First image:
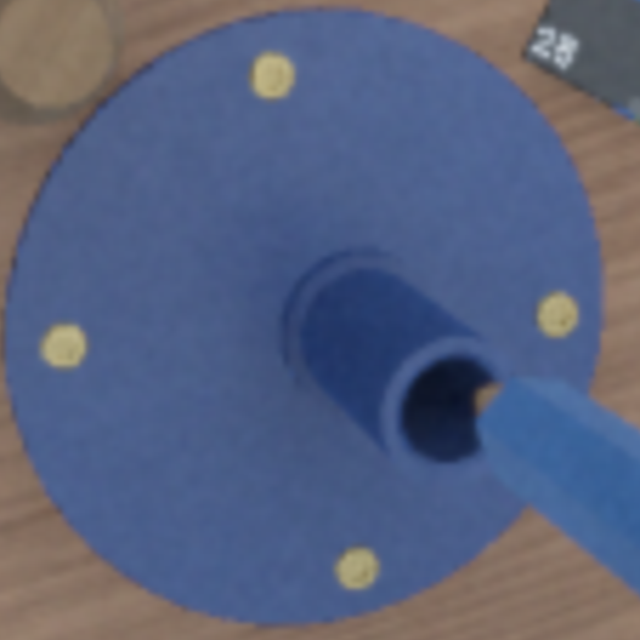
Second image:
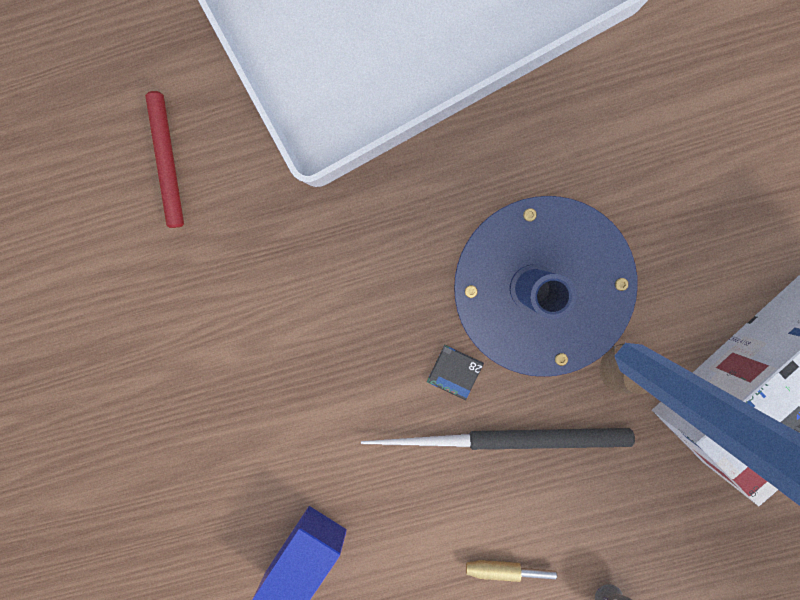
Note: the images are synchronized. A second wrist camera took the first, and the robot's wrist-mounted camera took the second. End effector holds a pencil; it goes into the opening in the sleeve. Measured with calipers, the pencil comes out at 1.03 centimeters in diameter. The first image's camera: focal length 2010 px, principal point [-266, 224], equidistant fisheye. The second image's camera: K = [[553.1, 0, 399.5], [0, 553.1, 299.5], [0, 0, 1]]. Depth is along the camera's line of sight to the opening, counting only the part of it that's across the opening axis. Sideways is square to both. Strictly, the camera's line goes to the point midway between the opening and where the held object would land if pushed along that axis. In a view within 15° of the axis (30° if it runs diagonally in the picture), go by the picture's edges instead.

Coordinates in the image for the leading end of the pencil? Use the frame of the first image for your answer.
[480, 393]

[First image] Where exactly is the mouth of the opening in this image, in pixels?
[454, 412]

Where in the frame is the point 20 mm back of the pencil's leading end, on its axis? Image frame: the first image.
[555, 447]

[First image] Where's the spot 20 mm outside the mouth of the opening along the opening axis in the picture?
[513, 465]

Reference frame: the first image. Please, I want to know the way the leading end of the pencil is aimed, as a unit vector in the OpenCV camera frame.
[0.03, -0.15, 0.99]

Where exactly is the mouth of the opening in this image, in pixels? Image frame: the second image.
[553, 296]

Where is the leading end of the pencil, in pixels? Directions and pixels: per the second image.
[615, 347]

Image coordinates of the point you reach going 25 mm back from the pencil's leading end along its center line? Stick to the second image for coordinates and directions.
[647, 368]

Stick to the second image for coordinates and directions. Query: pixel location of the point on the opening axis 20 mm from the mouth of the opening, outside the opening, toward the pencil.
[566, 302]

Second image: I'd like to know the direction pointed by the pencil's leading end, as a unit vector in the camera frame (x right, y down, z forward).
[0.03, -0.15, 0.99]

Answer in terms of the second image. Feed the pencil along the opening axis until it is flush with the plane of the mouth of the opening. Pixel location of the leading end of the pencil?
[582, 329]

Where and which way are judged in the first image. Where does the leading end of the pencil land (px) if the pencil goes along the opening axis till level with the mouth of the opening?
[367, 302]

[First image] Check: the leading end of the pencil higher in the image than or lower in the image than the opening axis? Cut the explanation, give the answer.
Higher

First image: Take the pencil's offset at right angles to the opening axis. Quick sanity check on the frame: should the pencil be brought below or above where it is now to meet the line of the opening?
Below

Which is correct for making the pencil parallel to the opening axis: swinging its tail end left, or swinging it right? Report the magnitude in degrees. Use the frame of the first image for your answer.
1° right

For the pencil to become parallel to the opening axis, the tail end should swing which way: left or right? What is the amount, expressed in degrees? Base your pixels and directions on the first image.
1° right

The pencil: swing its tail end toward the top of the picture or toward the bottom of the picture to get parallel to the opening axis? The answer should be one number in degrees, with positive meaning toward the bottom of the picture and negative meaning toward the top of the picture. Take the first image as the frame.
2

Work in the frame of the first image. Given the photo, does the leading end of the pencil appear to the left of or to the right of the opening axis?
Left

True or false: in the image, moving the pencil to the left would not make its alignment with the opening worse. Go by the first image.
False

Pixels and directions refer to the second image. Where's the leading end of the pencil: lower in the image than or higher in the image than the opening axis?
Lower

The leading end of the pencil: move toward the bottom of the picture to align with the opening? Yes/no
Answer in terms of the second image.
No
